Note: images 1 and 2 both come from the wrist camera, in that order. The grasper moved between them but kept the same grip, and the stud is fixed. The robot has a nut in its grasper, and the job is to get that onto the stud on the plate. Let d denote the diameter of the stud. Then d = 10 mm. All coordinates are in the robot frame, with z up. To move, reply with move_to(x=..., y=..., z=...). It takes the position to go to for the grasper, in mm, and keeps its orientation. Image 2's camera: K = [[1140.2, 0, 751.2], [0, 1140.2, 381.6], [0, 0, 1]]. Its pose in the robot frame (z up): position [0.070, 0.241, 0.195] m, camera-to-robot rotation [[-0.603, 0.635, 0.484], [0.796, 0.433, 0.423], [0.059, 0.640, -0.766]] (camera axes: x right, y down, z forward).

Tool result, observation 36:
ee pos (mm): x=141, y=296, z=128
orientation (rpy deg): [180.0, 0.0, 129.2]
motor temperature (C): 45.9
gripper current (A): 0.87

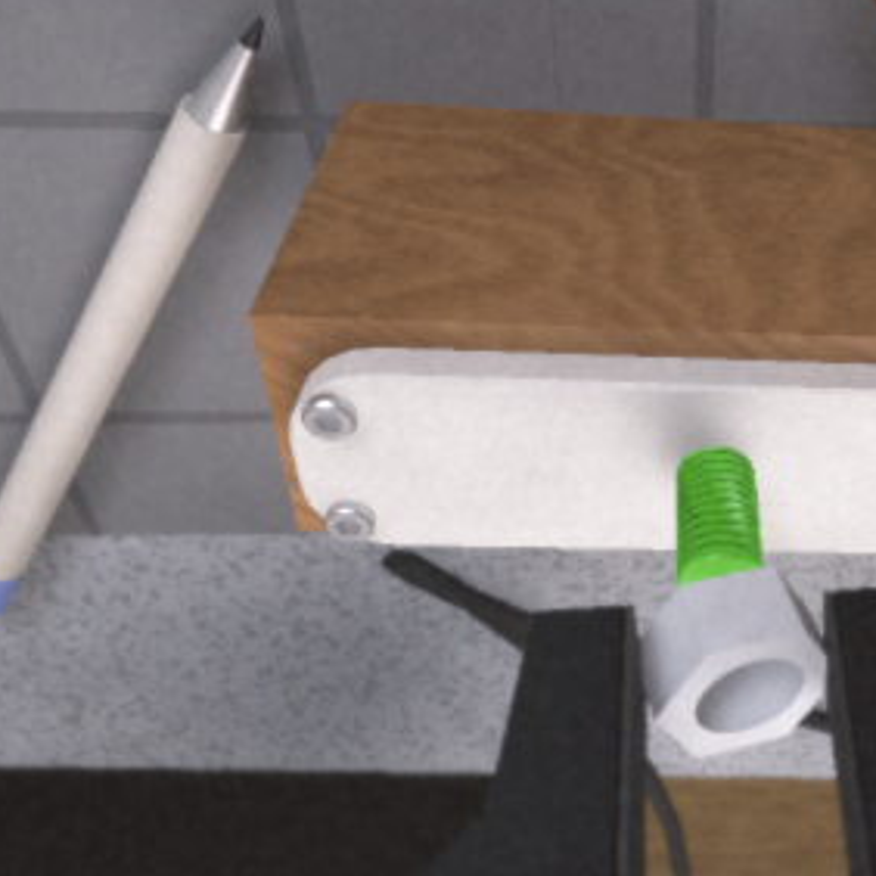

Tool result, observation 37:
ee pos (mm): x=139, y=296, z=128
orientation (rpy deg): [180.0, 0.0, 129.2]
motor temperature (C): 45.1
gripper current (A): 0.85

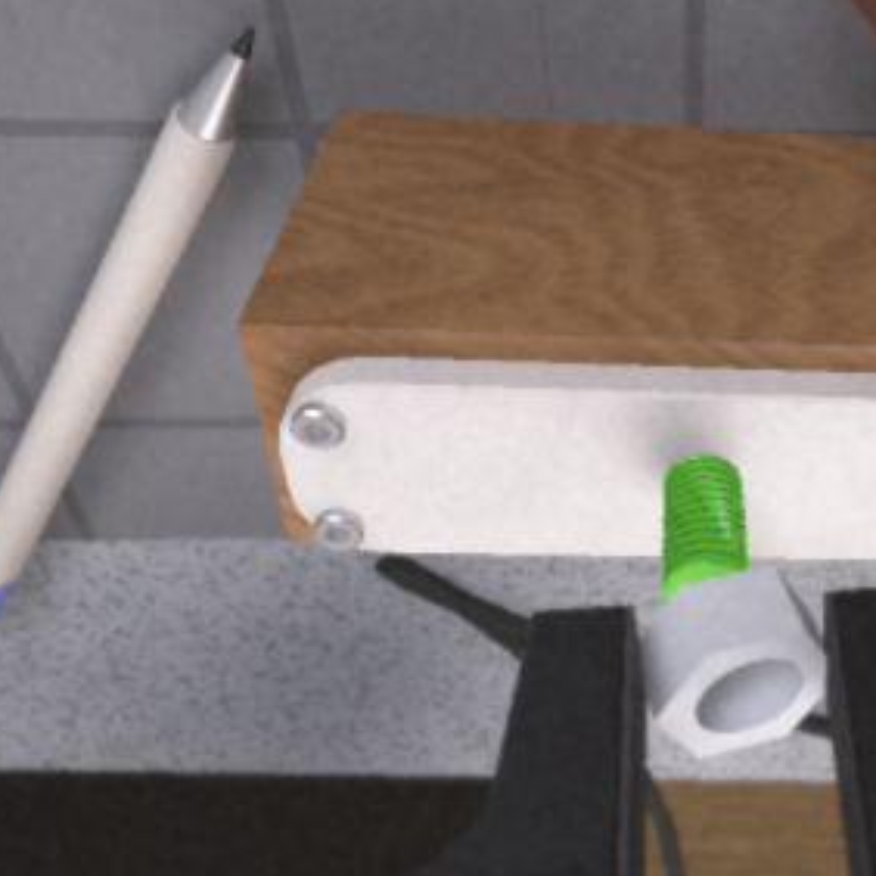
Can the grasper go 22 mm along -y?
move_to(x=139, y=274, z=128)
